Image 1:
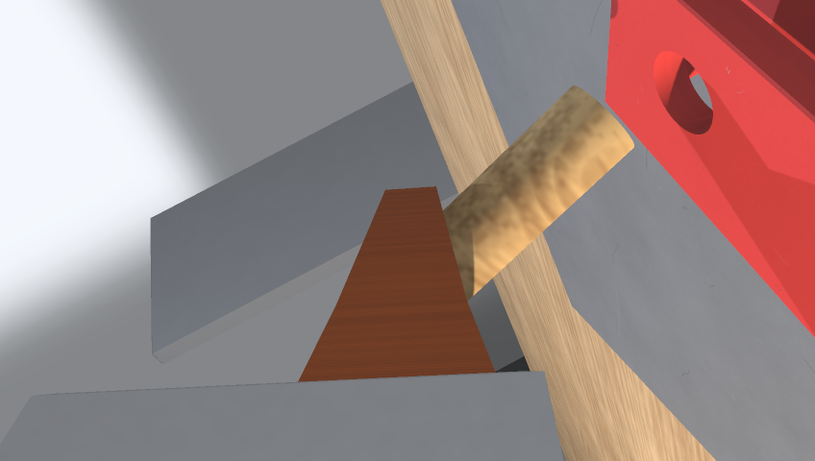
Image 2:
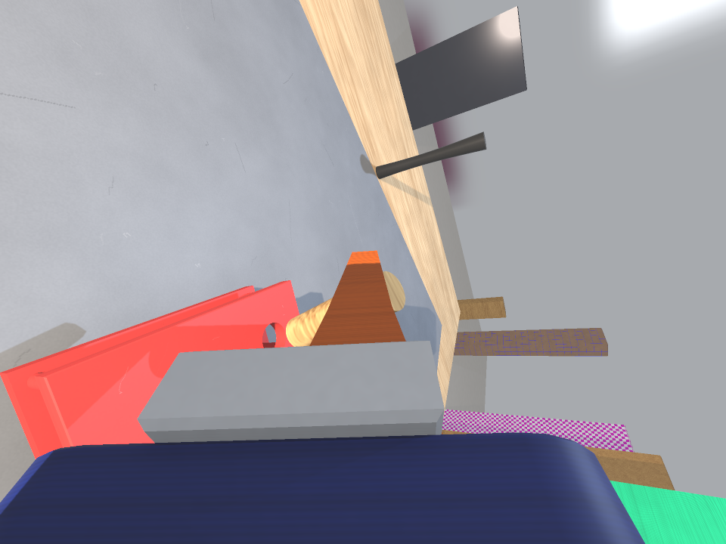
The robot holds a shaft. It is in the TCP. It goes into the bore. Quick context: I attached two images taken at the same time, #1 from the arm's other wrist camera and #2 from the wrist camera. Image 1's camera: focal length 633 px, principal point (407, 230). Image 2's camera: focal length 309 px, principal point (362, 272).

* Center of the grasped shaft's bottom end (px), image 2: (299, 332)
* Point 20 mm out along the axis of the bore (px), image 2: (307, 337)
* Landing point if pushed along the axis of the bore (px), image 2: (279, 333)
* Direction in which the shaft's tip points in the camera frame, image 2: [-0.70, 0.38, 0.61]
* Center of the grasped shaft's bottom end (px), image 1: (602, 116)

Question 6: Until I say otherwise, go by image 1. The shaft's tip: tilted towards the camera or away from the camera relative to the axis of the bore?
Towards

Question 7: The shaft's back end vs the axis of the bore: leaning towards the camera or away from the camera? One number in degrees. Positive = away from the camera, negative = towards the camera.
11
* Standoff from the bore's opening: 12.7 mm
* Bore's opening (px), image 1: (681, 93)
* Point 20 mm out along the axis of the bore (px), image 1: (578, 148)

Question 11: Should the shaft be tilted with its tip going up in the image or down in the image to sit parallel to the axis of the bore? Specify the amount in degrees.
Down, 16°

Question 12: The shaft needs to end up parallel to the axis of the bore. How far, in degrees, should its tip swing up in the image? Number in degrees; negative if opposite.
-16

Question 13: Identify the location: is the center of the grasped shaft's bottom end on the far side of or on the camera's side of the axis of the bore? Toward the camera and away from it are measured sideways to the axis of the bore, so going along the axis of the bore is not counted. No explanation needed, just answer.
Far side

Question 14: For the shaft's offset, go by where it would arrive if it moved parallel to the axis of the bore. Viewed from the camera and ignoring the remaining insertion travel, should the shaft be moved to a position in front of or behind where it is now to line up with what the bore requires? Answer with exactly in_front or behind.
in_front
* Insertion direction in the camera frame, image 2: [-0.88, 0.12, 0.47]
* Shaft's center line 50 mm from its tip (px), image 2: (377, 297)
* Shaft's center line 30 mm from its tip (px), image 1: (477, 235)
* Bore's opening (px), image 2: (274, 338)
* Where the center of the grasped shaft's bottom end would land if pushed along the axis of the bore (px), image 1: (666, 83)

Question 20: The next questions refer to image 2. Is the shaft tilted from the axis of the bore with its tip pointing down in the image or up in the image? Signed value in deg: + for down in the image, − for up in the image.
13
